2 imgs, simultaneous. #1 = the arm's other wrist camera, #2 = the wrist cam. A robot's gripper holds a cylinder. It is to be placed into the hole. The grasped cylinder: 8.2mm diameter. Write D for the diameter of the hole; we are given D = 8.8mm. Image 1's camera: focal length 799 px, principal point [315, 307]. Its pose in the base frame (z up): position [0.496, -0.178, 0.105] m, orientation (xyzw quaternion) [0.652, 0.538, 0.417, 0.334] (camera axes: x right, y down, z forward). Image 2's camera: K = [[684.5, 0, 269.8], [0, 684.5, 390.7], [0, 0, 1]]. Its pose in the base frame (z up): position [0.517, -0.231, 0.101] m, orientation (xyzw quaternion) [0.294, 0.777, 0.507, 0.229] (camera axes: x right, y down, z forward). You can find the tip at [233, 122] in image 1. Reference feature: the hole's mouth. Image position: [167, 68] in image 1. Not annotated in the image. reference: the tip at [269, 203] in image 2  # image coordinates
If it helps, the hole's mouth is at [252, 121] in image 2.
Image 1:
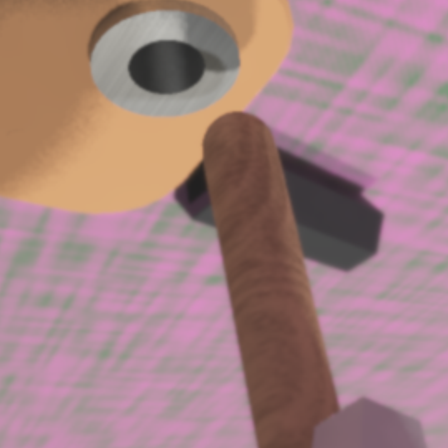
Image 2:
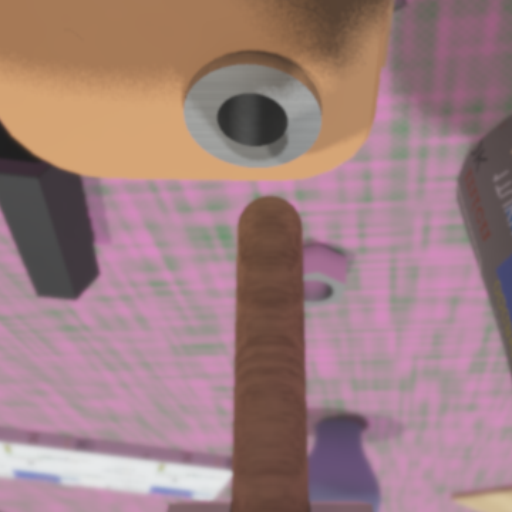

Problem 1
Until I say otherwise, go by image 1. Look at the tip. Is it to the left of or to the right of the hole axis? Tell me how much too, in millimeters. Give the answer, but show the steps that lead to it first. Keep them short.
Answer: Tip at [233, 122], hole at [167, 68]
Gap along the axis ≈ 7.4 mm
Pushed straight in, it lands at [224, 72]
Its miss has a component of 55.8 px to the right
Scale that way ≈ 8.7 px/mm
Offset = 55.8 / 8.7 = 6.4 mm
Final answer: Right, 6.4 mm
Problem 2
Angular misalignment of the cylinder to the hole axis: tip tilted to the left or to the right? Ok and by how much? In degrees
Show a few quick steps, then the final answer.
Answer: Tip at [233, 122]
30 mm back along its center line: [284, 357]
If it were straight, that would be at [276, 365]
The difference has a component of 8.1 px to the right
At about 10.42 px/mm, that's 8.1 / 10.42 = 0.8 mm
Its rear end leans asin(0.8 / 30) = 2° that way, so its tip points to the left
Final answer: Left, 2°
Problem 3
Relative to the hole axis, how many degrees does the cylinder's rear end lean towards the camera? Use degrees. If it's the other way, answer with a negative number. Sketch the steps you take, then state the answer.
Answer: If it were straight, the cylinder would be seen about 51° from end-on
It's seen about 48° from end-on
Its rear end leans 51 - 48 = 3° nearer to the camera, so its tip points further from the camera
Final answer: +3
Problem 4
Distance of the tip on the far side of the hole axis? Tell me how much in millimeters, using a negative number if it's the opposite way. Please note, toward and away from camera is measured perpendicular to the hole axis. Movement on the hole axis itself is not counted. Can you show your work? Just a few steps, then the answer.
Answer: Image 1: tip at [233, 122], hole at [167, 68]
Image 2: tip at [269, 203], hole at [252, 121]
Let g be the gap along the axis, d the offset away from image 1's camera, and s the offset to the right in image 1
s ≈ 6.4 mm
In image 1 it looks 6.4 mm out along the axis: 0.73 g + 0.69 d - 0.03 s = 6.4
In image 2 it looks 3.1 mm across the axis (right is positive): -0.73 d + 0.68 s = 3.1
Solving: g = 7.4 mm, d = 1.7 mm
Final answer: +1.7
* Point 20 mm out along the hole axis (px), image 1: [187, 214]
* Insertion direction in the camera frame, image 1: [-0.18, -0.88, 0.43]
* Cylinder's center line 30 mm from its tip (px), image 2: [270, 426]
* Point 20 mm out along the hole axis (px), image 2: [240, 259]
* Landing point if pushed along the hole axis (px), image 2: [273, 156]
